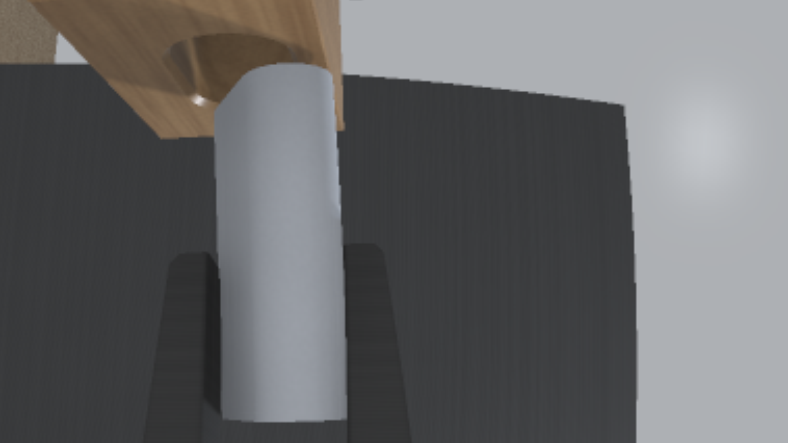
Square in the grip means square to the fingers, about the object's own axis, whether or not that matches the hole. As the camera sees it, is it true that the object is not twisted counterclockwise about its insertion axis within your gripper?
Yes
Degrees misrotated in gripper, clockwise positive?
+27°
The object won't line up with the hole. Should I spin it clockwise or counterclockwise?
Spin it 27° counterclockwise.
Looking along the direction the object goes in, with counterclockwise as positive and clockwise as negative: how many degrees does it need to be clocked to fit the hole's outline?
27°
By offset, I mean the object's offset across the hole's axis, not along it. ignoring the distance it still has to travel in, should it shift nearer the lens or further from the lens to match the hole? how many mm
nearer the lens, 1.4 mm
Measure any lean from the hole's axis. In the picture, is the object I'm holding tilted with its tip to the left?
Yes
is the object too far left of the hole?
no
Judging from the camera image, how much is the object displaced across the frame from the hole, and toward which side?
4.6 mm toward the right
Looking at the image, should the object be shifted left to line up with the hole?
Yes
